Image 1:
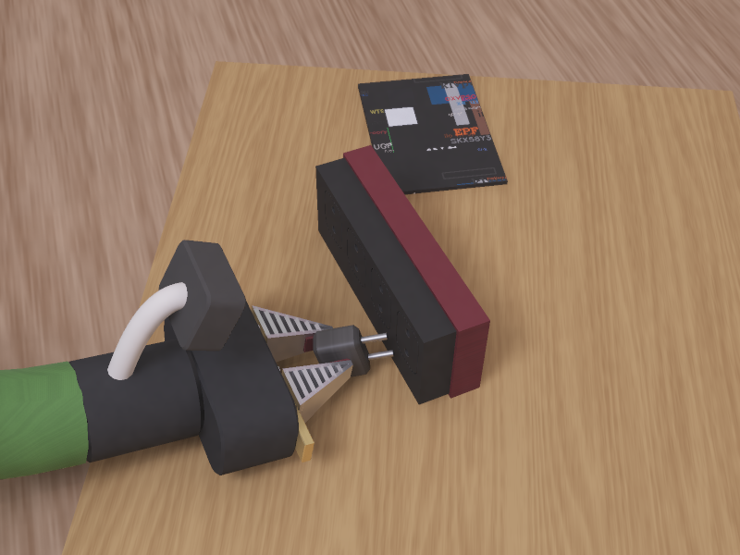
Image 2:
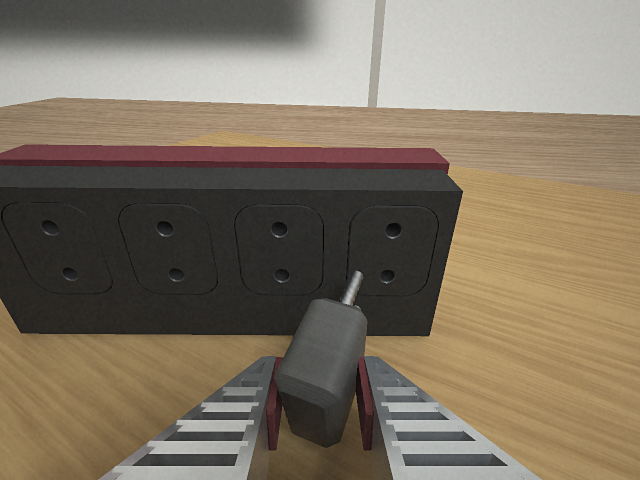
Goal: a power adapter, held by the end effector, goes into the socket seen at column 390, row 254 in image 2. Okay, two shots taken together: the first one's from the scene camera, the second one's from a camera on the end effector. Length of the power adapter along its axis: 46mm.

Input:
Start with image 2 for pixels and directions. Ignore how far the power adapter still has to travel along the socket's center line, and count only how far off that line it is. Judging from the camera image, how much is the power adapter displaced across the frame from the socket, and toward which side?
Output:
14 mm toward the left
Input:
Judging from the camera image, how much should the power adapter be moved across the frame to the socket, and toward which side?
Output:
14 mm toward the right
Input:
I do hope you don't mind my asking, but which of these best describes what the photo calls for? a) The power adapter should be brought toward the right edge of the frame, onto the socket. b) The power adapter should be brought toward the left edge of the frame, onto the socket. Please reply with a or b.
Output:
a
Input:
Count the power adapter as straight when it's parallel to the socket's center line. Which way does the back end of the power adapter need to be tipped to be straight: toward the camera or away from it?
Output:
The back end needs to be tipped toward the camera.
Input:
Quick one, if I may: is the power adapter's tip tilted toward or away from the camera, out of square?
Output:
Toward
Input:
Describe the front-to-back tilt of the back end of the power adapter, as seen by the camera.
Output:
Leaning away from the camera
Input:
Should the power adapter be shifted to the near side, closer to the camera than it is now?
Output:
Yes
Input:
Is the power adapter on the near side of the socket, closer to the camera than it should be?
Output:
No
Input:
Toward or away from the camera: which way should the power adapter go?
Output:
Toward the camera
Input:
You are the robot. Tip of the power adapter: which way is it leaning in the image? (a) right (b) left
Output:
a
